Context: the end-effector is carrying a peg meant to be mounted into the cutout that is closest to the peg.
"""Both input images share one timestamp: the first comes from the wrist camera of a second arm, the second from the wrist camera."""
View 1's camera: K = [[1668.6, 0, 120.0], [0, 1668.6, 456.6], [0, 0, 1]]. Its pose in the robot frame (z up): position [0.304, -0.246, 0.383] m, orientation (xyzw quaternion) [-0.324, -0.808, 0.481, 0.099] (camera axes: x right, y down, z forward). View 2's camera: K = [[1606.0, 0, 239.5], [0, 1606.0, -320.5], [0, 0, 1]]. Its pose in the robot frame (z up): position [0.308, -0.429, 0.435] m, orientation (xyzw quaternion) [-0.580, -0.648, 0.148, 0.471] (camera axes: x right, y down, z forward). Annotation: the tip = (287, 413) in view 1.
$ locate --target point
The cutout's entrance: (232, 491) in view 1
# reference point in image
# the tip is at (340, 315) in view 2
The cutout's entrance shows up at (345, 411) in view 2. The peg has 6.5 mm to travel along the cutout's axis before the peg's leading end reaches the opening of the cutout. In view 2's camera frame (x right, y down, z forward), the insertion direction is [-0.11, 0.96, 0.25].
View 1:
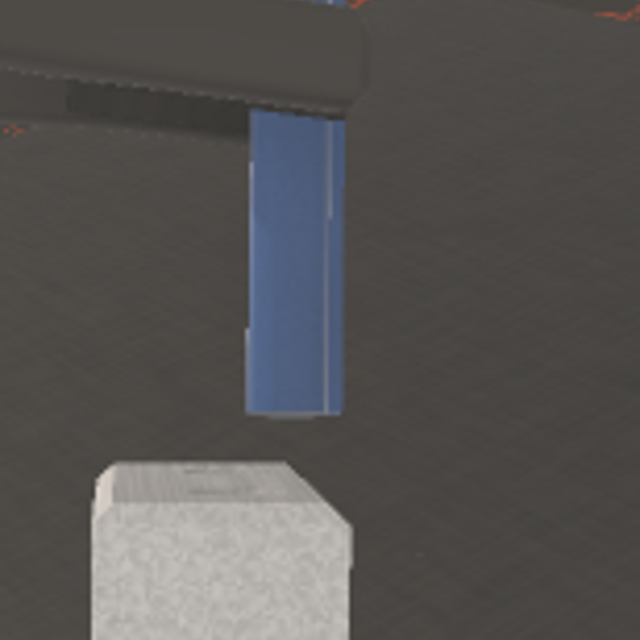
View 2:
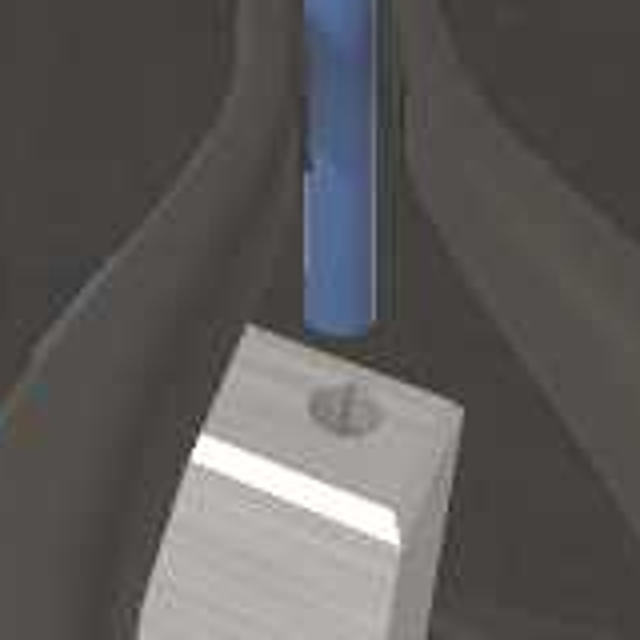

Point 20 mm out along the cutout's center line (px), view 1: (234, 258)
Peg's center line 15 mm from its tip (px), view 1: (289, 245)
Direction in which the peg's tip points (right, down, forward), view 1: [-0.02, 1.00, -0.06]
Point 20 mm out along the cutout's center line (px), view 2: (372, 233)
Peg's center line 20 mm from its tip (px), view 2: (339, 131)
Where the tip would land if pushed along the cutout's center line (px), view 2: (332, 370)
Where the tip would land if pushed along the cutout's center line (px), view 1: (286, 487)
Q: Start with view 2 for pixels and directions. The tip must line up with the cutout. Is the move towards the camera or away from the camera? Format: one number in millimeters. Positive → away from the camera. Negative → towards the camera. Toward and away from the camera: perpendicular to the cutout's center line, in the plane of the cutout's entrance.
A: -5.7
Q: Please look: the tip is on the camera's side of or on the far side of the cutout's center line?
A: Far side
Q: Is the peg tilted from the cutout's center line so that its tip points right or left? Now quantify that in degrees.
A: 7.9 degrees right
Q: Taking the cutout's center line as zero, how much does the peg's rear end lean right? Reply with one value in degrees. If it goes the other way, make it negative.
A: -7.9
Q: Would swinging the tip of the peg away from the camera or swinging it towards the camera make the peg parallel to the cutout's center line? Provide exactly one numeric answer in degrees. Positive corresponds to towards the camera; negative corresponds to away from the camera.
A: -3.0
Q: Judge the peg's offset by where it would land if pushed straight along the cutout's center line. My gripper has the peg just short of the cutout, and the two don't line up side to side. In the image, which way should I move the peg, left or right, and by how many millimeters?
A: Right, 1.9 mm
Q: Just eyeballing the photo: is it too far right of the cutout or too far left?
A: It's too far left.
